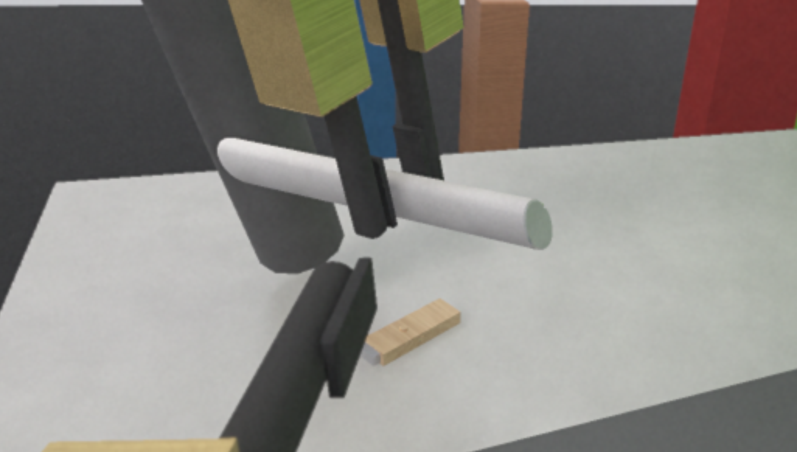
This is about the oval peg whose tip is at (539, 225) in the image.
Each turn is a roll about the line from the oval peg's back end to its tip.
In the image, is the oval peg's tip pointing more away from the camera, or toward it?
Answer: toward
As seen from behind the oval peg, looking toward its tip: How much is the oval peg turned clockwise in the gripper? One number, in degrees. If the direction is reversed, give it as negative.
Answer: 32
